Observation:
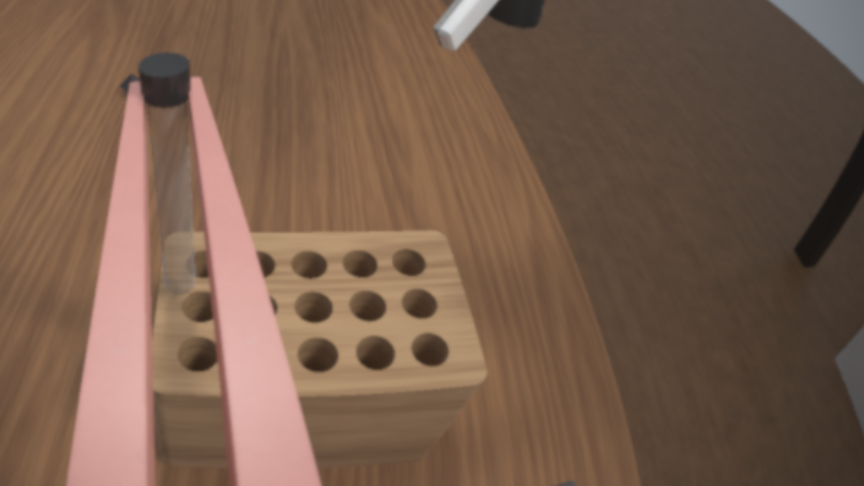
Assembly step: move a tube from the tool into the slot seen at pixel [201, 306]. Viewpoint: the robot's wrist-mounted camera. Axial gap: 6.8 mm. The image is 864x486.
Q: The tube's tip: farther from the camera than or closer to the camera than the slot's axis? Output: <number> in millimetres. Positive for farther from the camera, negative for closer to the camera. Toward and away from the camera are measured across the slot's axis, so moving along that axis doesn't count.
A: 4

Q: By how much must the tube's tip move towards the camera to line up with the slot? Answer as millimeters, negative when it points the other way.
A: 4

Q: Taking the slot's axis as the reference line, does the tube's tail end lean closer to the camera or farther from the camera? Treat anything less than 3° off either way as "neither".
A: neither

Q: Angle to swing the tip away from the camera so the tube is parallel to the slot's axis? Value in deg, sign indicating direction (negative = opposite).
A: 0
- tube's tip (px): (179, 284)
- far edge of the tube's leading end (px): (179, 273)
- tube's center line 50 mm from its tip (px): (171, 164)
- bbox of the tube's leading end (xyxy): [166, 273, 193, 294]
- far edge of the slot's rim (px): (200, 291)
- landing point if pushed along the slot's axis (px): (180, 296)
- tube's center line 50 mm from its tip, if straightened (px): (171, 164)
